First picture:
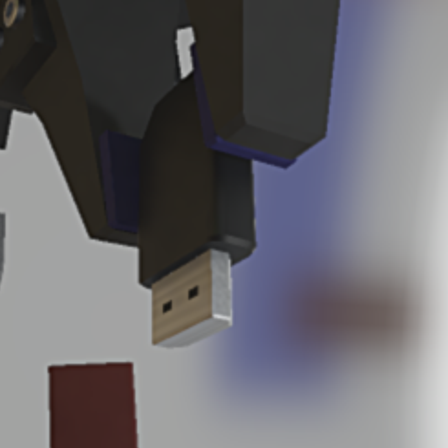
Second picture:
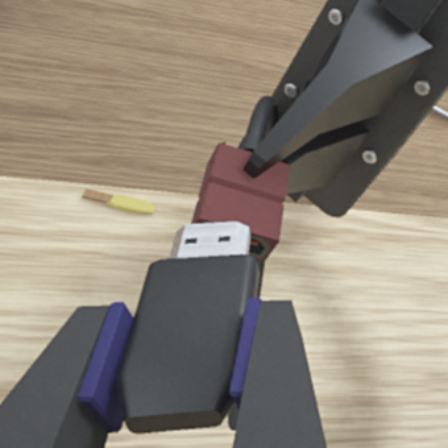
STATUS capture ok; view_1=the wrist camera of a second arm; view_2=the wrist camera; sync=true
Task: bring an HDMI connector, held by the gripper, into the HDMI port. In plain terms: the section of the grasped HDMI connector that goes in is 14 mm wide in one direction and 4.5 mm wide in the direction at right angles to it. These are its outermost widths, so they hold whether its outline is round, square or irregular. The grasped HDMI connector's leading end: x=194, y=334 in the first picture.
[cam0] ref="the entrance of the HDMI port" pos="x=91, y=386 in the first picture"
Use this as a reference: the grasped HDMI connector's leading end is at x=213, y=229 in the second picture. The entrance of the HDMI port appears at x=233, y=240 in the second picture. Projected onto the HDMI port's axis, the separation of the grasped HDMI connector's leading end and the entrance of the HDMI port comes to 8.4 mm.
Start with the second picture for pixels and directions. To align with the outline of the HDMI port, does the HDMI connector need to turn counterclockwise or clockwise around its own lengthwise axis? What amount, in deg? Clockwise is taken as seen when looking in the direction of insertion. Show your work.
Across its tip, its midline runs from x=176, y=232 to x=249, y=227
Matched to the HDMI port, that would run from x=177, y=220 to x=247, y=238
So it's rolled about 28° counterclockwise
Answer: 28° clockwise

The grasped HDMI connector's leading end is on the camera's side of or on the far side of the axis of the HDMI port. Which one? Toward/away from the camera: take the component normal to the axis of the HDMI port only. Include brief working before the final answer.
The second picture: tip at x=213, y=229, HDMI port at x=233, y=240
The first picture: tip at x=194, y=334, HDMI port at x=91, y=386
Let g be the gap along the axis, d the offset away from the second picture's camera, and s the offset to the right in the second picture
s ≈ -4.5 mm
In the second picture it looks -1.6 mm out along the axis: 0.82 g + 0.57 d + 0.01 s = -1.6
In the first picture it looks 13.5 mm across the axis (right is positive): -0.98 d + 0.22 s = 13.5
Solving: g = 8.4 mm, d = -14.8 mm
Answer: Camera's side

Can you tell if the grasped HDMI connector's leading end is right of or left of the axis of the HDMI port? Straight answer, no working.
Left

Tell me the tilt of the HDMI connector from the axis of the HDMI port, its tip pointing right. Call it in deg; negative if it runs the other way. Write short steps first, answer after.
Tip at x=213, y=229
30 mm back along its center line: x=182, y=379
If it were straight, that would be at x=176, y=384
The difference has a component of 5.0 px right
At about 6.46 px/mm, that's 5.0 / 6.46 = 0.8 mm
Its back end leans asin(0.8 / 30) = 2° that way, so its tip points left
Answer: -2

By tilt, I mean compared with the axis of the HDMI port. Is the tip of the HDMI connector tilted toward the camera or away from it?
away
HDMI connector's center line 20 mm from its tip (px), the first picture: x=193, y=195
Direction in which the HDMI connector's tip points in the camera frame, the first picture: [-0.02, 0.94, -0.33]
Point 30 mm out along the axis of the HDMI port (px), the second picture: x=205, y=377
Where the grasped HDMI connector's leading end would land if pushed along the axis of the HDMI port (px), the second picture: x=221, y=196
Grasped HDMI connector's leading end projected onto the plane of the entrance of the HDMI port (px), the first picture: x=200, y=398
